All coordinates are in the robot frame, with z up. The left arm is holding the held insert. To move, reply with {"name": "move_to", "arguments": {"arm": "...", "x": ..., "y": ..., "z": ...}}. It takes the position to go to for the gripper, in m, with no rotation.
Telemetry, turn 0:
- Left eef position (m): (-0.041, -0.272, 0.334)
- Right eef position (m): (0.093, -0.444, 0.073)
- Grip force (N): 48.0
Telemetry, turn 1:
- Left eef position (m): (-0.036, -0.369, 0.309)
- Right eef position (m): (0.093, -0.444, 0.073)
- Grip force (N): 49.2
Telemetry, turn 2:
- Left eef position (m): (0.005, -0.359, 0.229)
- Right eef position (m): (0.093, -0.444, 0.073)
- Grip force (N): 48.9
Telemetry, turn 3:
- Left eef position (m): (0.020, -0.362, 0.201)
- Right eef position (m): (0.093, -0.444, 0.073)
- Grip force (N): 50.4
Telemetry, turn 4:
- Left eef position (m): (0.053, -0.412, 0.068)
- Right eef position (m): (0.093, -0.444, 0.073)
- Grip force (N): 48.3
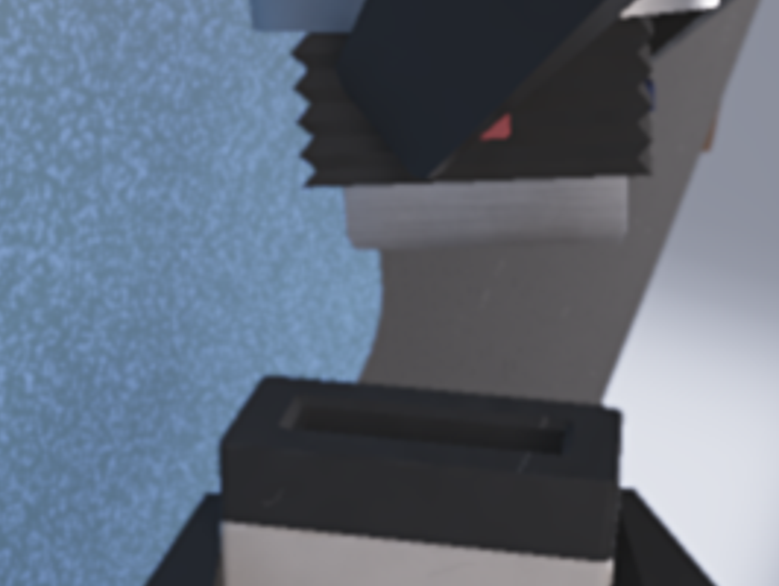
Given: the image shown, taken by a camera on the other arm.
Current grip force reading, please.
48.3 N

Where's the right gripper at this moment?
(0.093, -0.444, 0.073)

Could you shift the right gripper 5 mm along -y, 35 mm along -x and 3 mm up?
{"name": "move_to", "arguments": {"arm": "right", "x": 0.058, "y": -0.449, "z": 0.076}}
